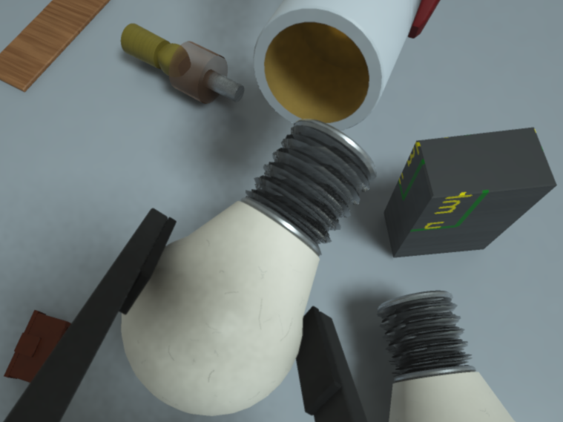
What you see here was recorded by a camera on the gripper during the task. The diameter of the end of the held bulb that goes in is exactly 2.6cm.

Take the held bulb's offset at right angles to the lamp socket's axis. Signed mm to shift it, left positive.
13.3 mm

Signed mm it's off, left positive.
-13.3 mm

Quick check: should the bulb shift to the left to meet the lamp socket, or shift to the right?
It should shift to the left.

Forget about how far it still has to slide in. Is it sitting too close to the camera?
No

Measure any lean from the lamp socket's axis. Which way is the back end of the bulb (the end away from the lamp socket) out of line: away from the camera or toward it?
Away from the camera

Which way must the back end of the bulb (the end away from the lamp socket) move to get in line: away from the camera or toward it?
Toward it

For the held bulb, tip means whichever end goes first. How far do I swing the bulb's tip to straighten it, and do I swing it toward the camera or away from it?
26.8°, away from the camera

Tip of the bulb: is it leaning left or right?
Right.

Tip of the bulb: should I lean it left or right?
Left.

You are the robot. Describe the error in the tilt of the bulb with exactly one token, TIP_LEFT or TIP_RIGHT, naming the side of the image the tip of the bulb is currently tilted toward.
TIP_RIGHT
